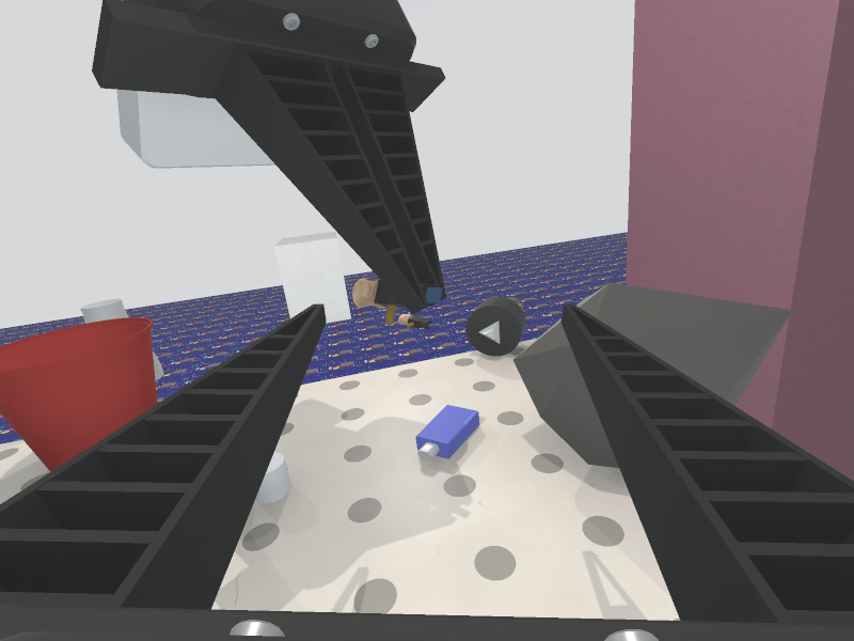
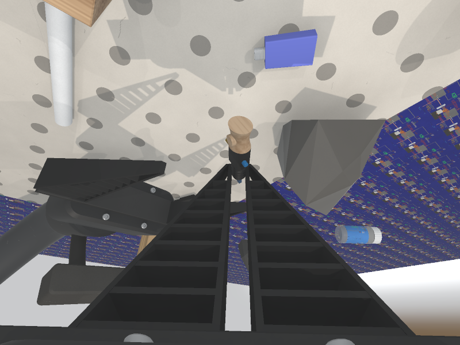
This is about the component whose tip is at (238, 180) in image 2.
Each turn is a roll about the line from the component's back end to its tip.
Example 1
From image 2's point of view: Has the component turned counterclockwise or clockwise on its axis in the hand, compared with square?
counterclockwise
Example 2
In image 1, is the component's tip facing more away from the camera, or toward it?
toward
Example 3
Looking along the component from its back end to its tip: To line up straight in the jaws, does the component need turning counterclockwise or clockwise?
clockwise
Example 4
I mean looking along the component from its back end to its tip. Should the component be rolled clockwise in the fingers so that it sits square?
yes
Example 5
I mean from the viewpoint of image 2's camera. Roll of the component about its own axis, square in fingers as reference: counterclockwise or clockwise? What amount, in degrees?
30° counterclockwise
